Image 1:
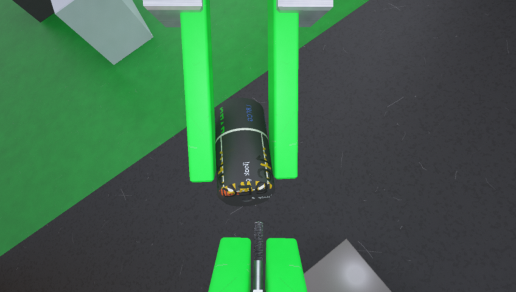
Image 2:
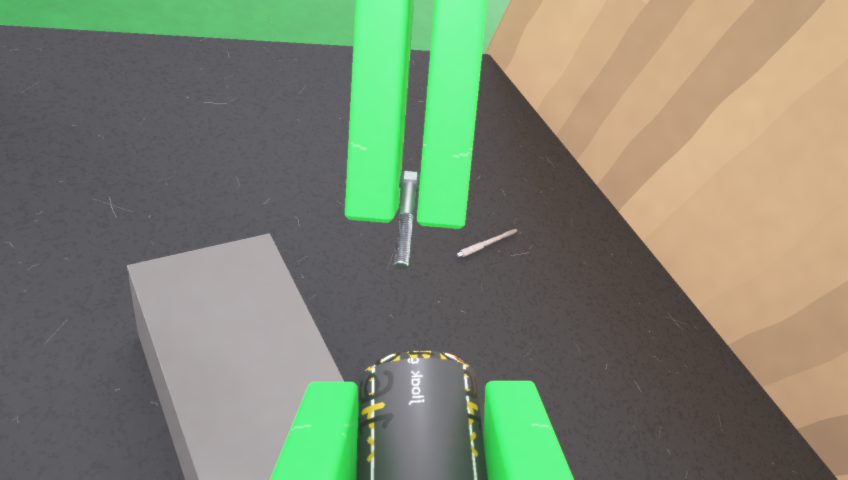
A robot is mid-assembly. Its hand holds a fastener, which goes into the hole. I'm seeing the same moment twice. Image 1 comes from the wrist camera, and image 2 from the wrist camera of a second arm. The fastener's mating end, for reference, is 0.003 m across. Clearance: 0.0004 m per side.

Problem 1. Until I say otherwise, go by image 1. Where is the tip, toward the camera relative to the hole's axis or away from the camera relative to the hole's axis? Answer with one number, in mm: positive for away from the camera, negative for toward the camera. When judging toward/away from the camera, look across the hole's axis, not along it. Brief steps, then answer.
Image 1: tip at [258, 222], hole at [247, 199]
Image 2: tip at [400, 266], hole at [417, 371]
Let g be the gap along the axis, d the offset away from image 1's camera, and s the offset to the right in image 1
s ≈ 3.4 mm
In image 1 it looks 7.9 mm out along the axis: 0.94 g + 0.35 d - 0.01 s = 7.9
In image 2 it looks 19.8 mm out along the axis: 0.95 g - 0.32 d + 0.02 s = 19.8
Solving: g = 14.9 mm, d = -17.4 mm
Final answer: -17.4

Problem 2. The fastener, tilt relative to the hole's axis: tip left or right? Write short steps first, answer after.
Tip at [258, 222]
10 mm back along its center line: [258, 254]
If it were straight, that would be at [262, 254]
The difference has a component of 3.8 px left
At about 3.17 px/mm, that's 3.8 / 3.17 = 1.2 mm
Its rear end leans asin(1.2 / 10) = 7° that way, so its tip points right
Final answer: right

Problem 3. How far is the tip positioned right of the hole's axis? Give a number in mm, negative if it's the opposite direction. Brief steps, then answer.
Tip at [258, 222], hole at [247, 199]
Gap along the axis ≈ 14.9 mm
Pushed straight in, it lands at [254, 181]
Its miss has a component of 8.9 px right
Scale that way ≈ 2.62 px/mm
Offset = 8.9 / 2.62 = 3.4 mm
Final answer: 3.4
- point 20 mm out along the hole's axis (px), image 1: [251, 250]
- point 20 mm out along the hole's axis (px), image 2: [413, 285]
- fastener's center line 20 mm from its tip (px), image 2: [409, 187]
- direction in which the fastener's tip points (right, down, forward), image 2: [-0.07, 0.82, -0.56]
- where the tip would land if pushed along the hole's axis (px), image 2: [403, 338]
